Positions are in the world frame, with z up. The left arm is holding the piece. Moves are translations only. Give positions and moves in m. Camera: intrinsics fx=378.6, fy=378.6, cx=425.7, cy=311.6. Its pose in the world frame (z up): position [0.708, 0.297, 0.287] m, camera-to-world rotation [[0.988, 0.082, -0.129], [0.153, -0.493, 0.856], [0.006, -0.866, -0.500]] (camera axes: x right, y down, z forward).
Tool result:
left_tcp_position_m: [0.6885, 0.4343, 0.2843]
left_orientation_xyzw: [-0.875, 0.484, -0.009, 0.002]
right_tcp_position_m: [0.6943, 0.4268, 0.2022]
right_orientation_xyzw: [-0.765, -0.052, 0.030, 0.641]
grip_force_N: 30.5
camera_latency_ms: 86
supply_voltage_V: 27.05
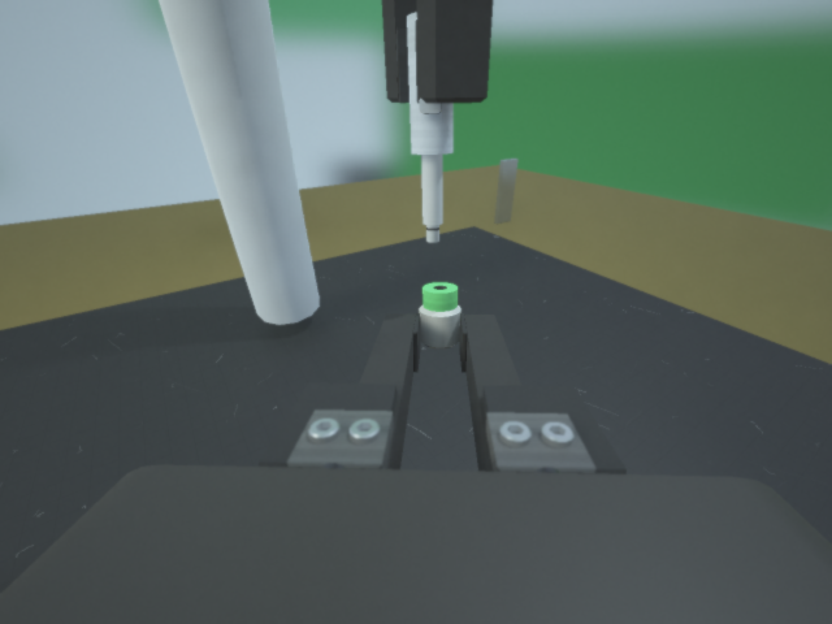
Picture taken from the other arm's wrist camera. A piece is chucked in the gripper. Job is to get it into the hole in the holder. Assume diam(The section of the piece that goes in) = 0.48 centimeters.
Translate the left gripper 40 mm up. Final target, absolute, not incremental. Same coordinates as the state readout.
[0.6885, 0.4343, 0.3243]
